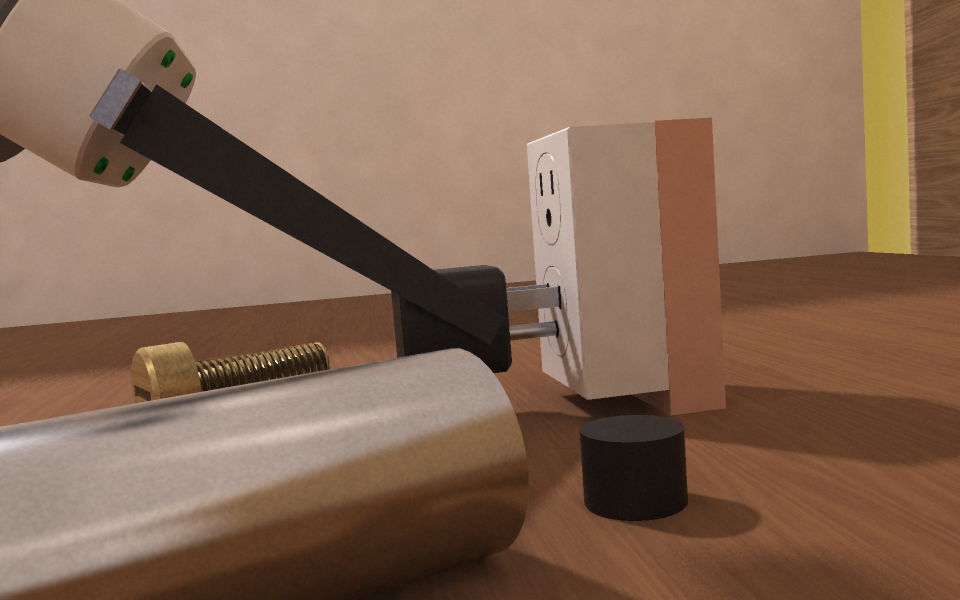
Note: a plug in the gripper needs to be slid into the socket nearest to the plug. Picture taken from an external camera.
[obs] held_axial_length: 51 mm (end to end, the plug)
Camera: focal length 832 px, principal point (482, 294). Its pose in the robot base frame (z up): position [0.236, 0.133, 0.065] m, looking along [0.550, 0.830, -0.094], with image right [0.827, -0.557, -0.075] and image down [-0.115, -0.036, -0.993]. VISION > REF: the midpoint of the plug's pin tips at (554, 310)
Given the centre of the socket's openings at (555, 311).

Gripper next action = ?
It's lined up and straight, so slide it straight in.
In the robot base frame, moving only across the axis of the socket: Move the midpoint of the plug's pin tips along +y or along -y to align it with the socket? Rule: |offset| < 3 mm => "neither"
neither
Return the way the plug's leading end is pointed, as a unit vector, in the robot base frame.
[0.93, -0.38, 0.01]
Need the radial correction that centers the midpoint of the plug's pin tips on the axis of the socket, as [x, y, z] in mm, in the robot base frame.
[-0.1, -0.2, -0.3]
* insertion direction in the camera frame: [0.98, -0.09, 0.19]
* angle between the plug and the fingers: 36.5 degrees
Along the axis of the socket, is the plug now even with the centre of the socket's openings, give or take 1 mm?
yes
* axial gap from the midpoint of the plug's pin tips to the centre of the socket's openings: 0.2 mm
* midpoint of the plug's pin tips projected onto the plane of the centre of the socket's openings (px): (554, 310)
